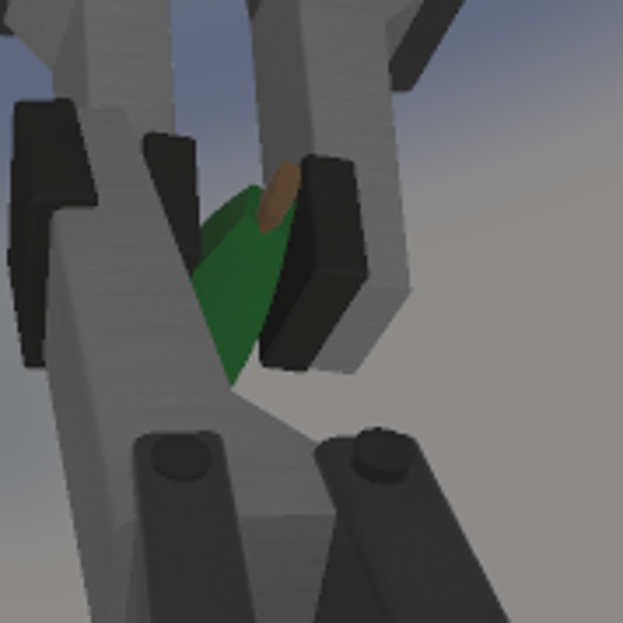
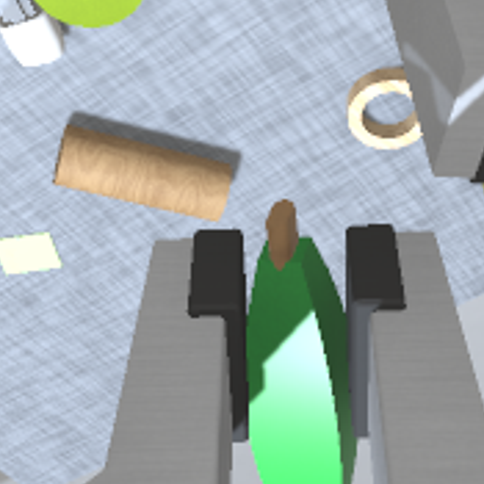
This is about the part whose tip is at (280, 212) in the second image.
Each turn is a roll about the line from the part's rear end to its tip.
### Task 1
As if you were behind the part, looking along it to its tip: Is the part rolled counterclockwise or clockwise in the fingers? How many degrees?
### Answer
15.0 degrees counterclockwise

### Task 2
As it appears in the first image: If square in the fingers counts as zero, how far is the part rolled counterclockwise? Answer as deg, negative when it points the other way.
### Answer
-15.0

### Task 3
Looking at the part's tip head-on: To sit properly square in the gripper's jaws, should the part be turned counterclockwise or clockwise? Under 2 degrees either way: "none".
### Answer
counterclockwise
